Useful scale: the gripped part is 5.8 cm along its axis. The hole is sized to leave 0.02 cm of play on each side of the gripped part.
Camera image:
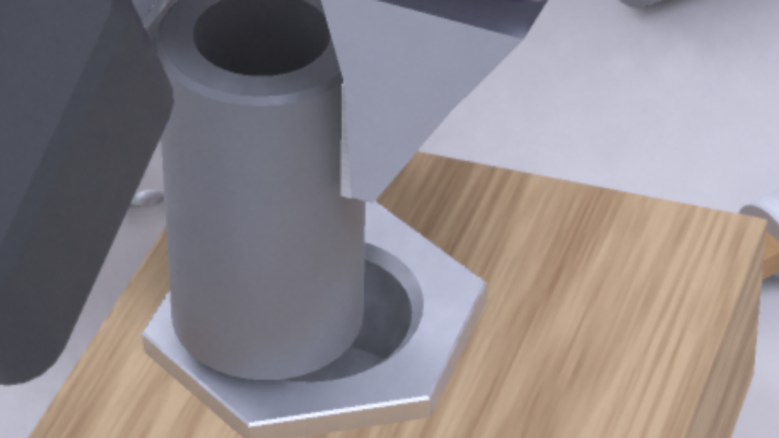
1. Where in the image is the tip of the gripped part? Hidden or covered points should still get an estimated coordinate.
(267, 311)

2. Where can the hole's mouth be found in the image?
(315, 306)

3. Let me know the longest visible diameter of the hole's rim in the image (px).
193 px

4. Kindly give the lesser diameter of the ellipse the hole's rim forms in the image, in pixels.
129 px

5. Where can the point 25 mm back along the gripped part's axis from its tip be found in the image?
(265, 197)

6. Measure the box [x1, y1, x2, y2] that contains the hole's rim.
[219, 243, 411, 373]

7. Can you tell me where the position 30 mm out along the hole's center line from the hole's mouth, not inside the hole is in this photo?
(304, 166)

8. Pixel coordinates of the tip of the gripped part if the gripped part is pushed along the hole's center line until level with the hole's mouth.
(268, 320)

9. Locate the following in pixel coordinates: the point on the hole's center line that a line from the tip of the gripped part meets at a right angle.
(314, 297)

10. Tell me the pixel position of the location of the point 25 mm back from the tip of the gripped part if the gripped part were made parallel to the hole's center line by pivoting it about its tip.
(255, 194)

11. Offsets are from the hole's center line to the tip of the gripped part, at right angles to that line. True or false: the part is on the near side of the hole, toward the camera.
True

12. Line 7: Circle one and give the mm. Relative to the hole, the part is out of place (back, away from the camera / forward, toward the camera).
Forward, toward the camera, 2 mm

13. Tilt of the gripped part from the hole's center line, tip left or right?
left

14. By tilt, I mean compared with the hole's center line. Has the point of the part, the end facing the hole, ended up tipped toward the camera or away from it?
Away from it

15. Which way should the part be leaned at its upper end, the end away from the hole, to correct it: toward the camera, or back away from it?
Back away from it
